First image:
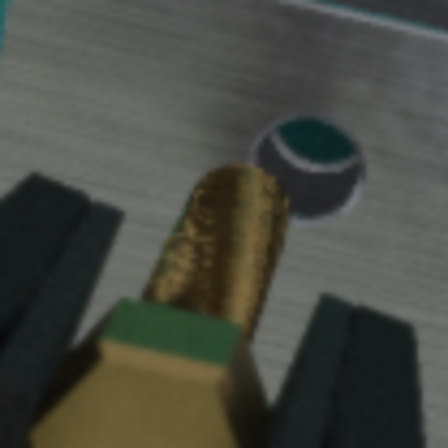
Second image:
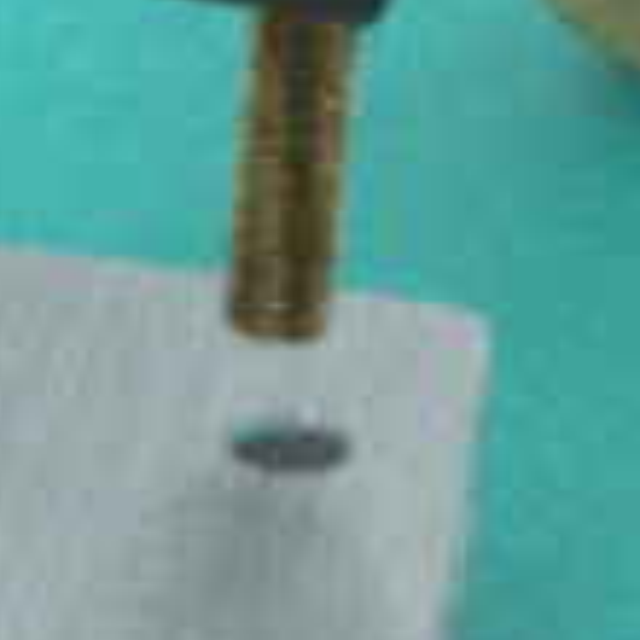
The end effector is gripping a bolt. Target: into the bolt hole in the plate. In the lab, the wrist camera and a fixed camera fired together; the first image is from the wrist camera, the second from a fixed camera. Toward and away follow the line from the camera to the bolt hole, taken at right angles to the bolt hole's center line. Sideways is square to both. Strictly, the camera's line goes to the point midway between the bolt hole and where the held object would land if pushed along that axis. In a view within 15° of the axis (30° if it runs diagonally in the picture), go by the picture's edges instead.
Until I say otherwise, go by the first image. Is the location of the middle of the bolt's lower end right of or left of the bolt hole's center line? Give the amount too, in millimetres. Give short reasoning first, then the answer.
Leading end at (239, 211), bolt hole at (305, 171)
Gap along the axis ≈ 7.5 mm
Pushed straight in, it lands at (251, 182)
Its miss has a component of 47.5 px left
Scale that way ≈ 12.83 px/mm
Offset = 47.5 / 12.83 = 3.7 mm
Answer: 3.7 mm left
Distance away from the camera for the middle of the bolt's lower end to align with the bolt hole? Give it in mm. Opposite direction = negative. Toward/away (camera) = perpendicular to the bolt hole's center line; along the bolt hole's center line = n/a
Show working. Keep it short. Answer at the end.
The first image: leading end at (239, 211), bolt hole at (305, 171)
The second image: leading end at (276, 323), bolt hole at (288, 442)
Let g be the gap along the axis, d the offset away from the first image's camera, and s the offset to the right in the first image
s ≈ -3.7 mm
In the first image it looks 4.4 mm out along the axis: 0.3 g + 0.95 d + 0.03 s = 4.4
In the second image it looks 8.5 mm out along the axis: 0.87 g + 0.09 d - 0.48 s = 8.5
Solving: g = 7.5 mm, d = 2.4 mm
Answer: -2.4
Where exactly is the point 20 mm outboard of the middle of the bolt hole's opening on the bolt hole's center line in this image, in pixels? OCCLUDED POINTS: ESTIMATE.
(278, 254)
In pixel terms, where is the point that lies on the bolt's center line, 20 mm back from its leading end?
(203, 300)
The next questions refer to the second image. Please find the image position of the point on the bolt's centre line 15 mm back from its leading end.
(293, 140)
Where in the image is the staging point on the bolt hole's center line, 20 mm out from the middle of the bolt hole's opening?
(309, 198)
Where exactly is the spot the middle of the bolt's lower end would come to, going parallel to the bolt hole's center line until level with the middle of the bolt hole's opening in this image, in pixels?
(268, 413)
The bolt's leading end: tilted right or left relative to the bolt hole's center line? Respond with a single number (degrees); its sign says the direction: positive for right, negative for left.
-1
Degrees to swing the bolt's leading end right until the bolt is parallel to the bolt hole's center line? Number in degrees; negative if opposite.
1
